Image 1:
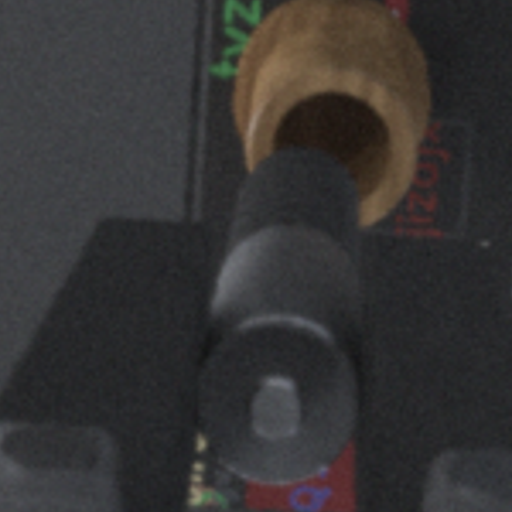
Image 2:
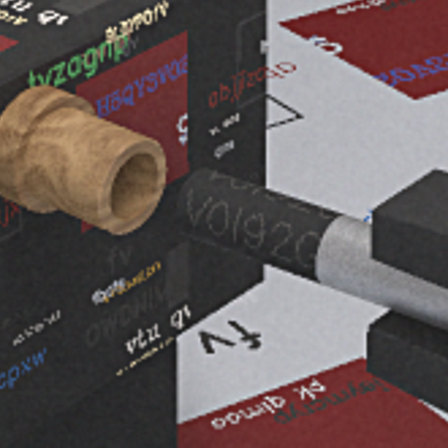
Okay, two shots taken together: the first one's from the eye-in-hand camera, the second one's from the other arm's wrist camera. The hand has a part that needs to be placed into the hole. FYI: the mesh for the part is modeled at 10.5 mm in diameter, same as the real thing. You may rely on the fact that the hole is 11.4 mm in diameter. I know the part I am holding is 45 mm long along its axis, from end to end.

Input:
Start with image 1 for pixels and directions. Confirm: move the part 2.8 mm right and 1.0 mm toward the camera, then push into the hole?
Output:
No. Tilt the part's tail end 4.0° away from the camera, pivoting on its tip. Then make that move, and push it straight in.
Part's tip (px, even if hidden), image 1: [299, 206]
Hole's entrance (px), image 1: [331, 150]
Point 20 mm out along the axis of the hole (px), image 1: [331, 227]
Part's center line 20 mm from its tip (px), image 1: [290, 279]
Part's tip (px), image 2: [193, 201]
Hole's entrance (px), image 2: [134, 186]
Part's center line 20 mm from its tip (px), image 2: [312, 242]
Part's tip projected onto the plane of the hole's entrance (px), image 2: [129, 174]
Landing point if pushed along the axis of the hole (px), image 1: [301, 160]
